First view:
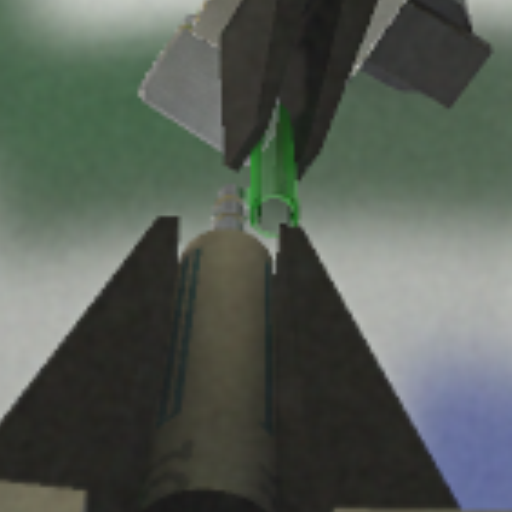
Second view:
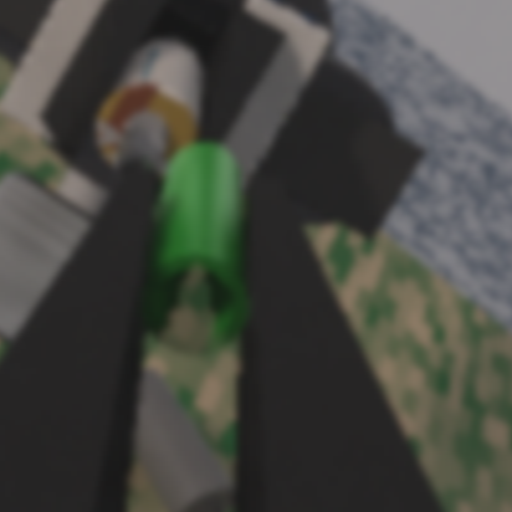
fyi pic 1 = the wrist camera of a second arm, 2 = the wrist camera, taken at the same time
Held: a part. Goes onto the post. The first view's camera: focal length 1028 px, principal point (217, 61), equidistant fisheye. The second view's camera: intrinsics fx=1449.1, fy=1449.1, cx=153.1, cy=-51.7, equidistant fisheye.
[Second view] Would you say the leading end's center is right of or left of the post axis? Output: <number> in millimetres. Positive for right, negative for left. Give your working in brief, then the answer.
Leading end at (203, 178), post at (134, 170)
Gap along the axis ≈ 1.5 mm
Pushed straight on, it lands at (203, 175)
Its miss has a component of 69.7 px right
Scale that way ≈ 8.71 px/mm
Offset = 69.7 / 8.71 = 8.0 mm
Answer: 8.0
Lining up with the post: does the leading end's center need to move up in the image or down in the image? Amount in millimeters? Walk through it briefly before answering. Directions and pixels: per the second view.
Leading end at (203, 178), post at (134, 170)
Gap along the axis ≈ 1.5 mm
Pushed straight on, it lands at (203, 175)
Its miss has a component of 5.0 px down in the image
Scale that way ≈ 8.53 px/mm
Offset = 5.0 / 8.53 = 0.6 mm
Answer: up, 0.6 mm
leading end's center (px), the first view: (274, 215)
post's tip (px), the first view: (231, 196)
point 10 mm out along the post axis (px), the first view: (232, 175)
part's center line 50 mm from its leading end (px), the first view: (271, 123)
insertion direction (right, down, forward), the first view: [-0.04, 0.25, -0.97]
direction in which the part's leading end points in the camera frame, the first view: [-0.04, 0.25, -0.97]
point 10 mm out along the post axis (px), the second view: (128, 187)
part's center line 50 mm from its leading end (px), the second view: (195, 297)
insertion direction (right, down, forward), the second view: [0.05, -0.03, 1.00]
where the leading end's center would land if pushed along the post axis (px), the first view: (274, 219)
